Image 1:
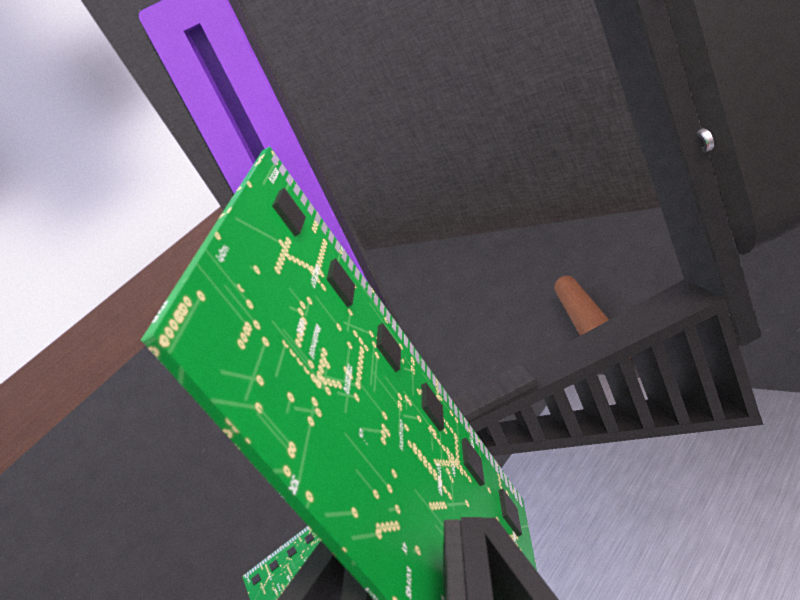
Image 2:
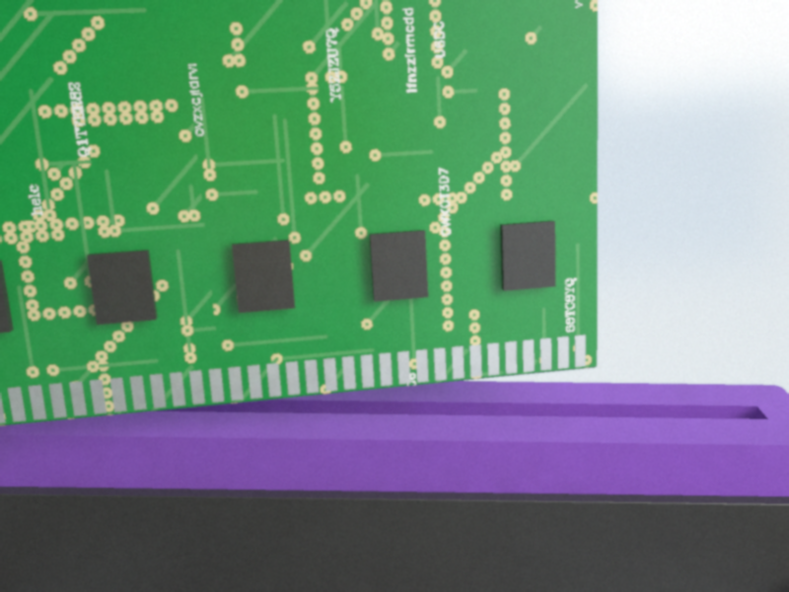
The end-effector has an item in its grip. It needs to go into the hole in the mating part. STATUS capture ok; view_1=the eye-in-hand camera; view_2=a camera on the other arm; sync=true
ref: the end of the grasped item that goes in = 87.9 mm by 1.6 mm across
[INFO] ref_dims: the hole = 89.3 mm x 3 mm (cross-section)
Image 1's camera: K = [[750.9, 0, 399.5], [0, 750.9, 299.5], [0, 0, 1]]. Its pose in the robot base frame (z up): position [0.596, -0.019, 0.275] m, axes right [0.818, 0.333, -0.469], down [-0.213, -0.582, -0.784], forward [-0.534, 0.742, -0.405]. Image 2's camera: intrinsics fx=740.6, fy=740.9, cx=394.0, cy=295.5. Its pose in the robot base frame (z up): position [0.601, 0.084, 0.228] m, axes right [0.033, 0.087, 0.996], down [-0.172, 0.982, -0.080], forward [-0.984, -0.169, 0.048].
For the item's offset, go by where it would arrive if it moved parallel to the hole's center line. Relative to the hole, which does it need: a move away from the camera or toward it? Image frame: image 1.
toward
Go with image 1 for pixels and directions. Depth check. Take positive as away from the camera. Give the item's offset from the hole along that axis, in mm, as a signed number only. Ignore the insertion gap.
+18.2
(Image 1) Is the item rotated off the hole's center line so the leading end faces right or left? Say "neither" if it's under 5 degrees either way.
Right
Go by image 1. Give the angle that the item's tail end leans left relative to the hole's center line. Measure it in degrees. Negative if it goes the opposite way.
9
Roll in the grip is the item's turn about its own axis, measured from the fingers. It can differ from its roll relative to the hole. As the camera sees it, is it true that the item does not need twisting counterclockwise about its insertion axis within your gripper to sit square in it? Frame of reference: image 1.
Yes
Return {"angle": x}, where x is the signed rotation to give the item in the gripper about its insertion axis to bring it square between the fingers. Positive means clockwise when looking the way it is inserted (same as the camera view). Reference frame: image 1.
{"angle": 31}
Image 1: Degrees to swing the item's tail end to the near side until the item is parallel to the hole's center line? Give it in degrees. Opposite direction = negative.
6
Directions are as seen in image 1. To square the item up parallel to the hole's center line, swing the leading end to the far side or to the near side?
Far side
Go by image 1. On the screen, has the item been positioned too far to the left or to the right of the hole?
It has been positioned too far to the right.
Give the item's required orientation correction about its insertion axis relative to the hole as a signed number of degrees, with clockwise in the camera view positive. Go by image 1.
8°
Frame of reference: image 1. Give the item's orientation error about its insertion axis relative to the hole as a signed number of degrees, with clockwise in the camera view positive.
-8°
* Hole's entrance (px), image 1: [313, 262]
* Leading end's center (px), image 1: [407, 344]
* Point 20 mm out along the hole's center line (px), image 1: [316, 296]
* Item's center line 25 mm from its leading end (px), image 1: [407, 425]
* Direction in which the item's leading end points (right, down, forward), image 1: [0.01, -0.45, 0.89]
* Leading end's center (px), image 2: [200, 404]
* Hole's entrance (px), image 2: [393, 407]
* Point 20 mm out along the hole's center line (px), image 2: [395, 251]
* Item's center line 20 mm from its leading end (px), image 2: [179, 217]
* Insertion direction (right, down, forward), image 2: [-0.01, 0.92, 0.38]
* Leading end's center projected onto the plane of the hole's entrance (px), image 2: [205, 448]
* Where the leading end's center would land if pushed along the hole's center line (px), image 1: [403, 333]
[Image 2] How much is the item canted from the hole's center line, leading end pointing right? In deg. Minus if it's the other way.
2
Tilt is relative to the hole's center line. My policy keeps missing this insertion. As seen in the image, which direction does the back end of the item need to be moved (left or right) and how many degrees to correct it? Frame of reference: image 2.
Right, 2 degrees
